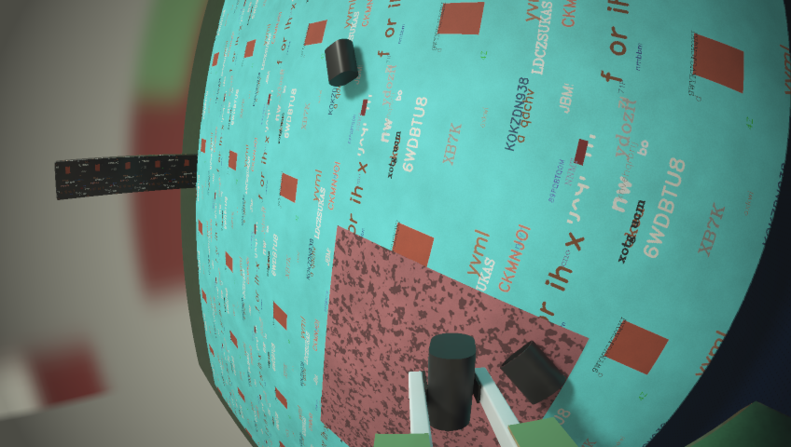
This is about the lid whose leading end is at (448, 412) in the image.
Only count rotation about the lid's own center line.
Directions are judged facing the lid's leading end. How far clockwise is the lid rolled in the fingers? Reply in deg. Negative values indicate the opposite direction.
-10

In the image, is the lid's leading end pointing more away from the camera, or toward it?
away
